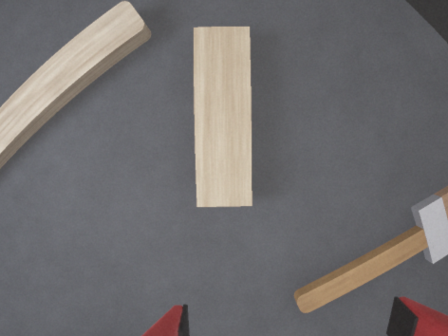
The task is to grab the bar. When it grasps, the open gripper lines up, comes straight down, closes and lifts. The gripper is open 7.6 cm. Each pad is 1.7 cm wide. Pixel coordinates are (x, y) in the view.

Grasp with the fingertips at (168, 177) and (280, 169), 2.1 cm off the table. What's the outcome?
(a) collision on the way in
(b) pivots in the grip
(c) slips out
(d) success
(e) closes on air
d
